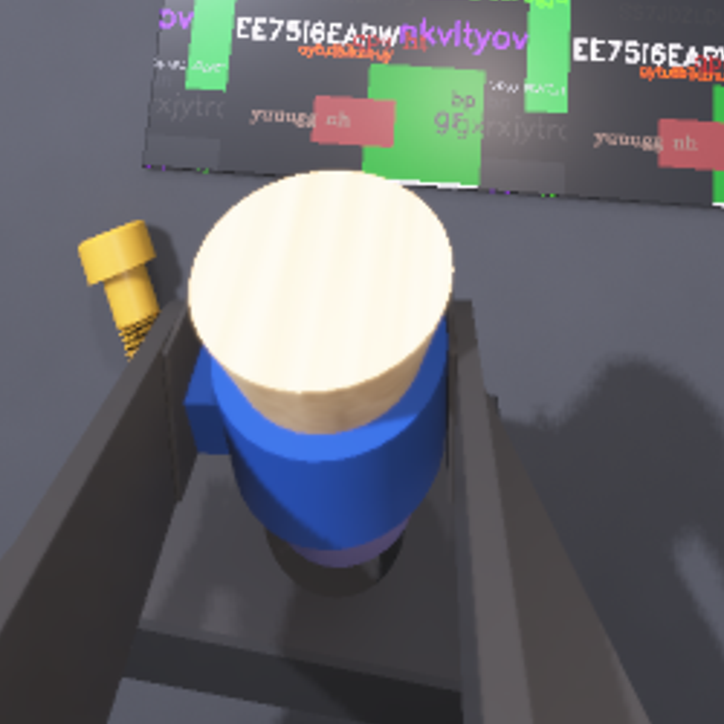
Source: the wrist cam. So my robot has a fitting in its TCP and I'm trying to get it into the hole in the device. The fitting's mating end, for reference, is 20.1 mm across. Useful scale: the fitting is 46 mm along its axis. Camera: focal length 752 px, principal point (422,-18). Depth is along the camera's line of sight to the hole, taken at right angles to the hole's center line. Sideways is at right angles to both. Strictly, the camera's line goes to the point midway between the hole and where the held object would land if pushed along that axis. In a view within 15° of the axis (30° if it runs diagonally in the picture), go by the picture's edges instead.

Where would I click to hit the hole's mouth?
(336,509)

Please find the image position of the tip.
(345,485)

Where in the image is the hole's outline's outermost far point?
(367,445)

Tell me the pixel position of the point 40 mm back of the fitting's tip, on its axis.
(327,302)

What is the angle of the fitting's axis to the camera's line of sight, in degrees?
26 deg

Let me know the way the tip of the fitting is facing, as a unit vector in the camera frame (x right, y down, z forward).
[0.00, 0.86, 0.52]

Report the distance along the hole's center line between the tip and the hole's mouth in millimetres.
7.0 mm

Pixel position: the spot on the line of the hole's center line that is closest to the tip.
(348,484)

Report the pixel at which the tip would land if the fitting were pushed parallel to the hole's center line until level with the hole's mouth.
(333,510)

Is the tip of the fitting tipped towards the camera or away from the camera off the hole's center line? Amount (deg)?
Away, 8 deg

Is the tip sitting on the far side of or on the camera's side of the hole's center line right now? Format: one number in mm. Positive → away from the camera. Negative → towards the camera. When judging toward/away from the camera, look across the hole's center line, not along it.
-0.3

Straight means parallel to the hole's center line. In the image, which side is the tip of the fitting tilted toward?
Right
